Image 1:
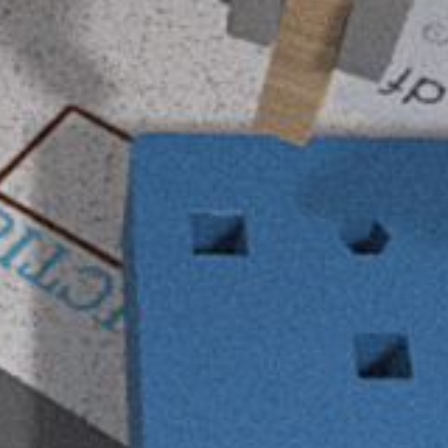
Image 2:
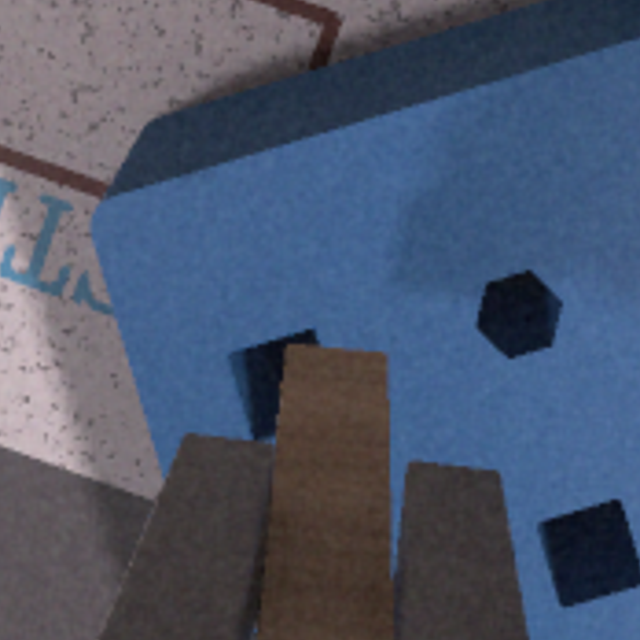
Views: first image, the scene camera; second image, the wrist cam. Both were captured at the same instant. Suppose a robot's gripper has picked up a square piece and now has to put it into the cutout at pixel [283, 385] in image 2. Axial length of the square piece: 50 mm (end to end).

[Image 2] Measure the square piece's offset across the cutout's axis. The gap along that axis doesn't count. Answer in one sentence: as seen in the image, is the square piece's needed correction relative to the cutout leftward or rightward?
Its needed correction is leftward.
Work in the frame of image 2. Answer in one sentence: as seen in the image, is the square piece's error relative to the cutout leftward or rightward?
Its error is rightward.
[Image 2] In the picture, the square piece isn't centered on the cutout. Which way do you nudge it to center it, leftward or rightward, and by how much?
Leftward, 6.3 mm
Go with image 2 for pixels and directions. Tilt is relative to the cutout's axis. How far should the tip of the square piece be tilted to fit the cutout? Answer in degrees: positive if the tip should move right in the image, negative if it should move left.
+3.2°
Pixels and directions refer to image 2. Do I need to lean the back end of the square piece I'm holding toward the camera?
Yes.
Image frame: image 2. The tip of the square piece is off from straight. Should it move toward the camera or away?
away
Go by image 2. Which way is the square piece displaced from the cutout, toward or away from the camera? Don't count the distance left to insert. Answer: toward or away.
toward
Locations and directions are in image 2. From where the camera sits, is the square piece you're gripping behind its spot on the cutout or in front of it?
In front
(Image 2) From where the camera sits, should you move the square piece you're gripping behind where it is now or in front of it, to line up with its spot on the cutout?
Behind
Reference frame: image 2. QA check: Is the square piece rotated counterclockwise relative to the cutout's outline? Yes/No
No
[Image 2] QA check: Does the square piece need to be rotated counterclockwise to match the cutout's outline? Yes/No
Yes
